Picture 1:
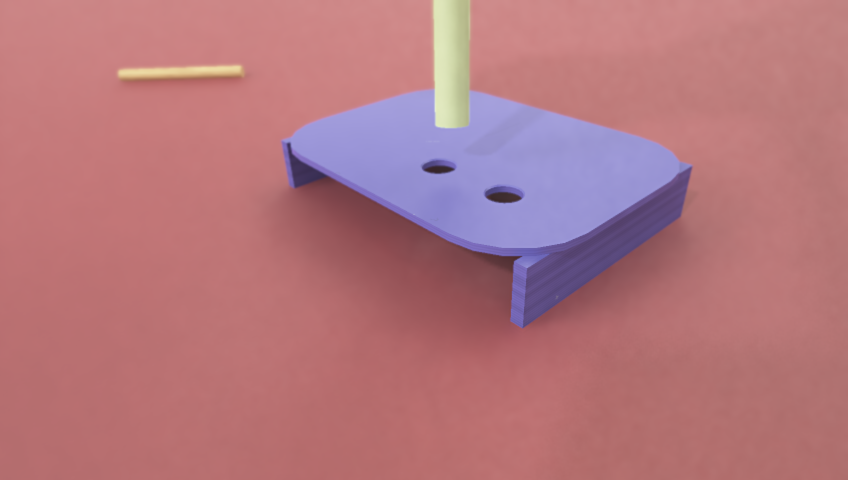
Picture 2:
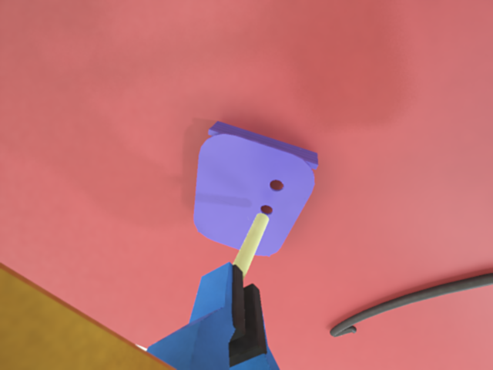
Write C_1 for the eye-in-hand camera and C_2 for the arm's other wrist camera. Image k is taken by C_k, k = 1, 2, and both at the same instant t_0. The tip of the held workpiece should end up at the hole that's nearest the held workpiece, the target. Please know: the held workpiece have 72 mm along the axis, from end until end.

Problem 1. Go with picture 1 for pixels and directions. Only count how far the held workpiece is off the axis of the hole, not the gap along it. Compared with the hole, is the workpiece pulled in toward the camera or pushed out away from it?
Pulled in
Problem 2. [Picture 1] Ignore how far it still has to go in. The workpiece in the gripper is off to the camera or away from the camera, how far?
To the camera, 1 mm.
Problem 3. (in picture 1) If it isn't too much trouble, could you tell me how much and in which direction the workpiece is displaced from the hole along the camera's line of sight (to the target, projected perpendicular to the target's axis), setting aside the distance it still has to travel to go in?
1 mm toward the camera
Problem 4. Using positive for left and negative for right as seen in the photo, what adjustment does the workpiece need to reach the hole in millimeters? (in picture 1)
+3 mm
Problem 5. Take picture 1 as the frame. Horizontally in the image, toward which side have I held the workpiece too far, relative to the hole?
The right.
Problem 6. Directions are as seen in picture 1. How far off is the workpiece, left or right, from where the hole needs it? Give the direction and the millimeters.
3 mm right
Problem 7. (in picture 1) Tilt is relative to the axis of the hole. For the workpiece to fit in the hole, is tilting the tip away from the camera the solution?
Yes
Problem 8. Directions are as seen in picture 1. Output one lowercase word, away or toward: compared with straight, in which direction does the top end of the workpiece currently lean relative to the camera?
away
